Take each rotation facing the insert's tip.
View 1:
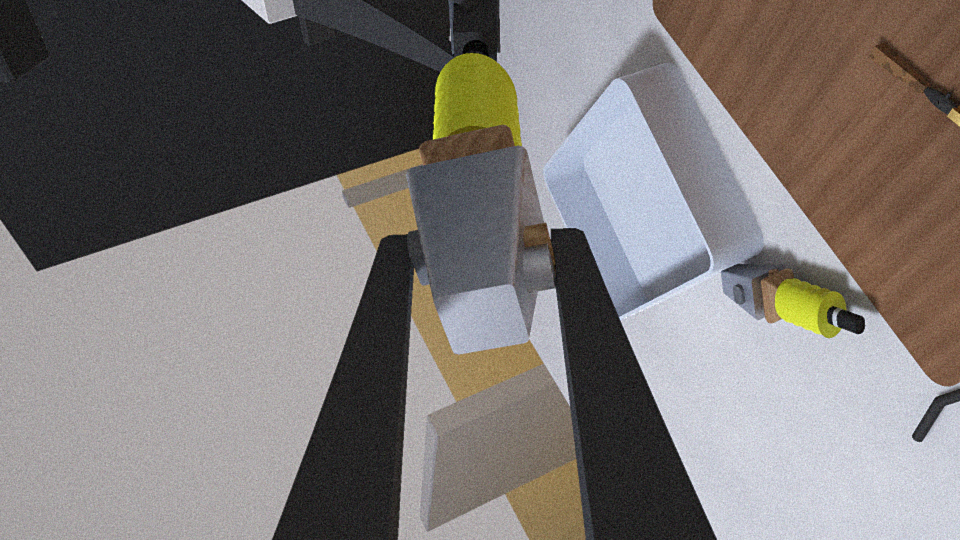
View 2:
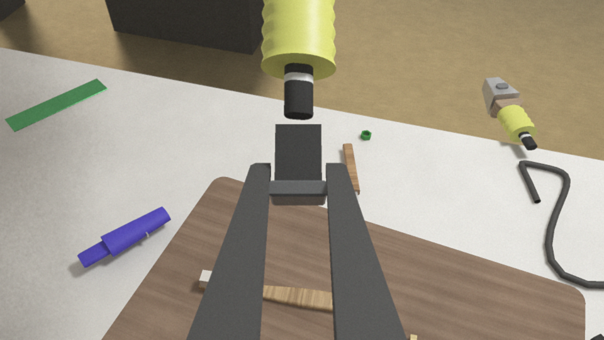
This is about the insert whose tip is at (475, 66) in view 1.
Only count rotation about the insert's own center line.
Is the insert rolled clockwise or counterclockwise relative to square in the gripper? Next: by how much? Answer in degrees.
11° clockwise
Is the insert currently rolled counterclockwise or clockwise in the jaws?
Clockwise
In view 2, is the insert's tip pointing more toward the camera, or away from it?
Toward
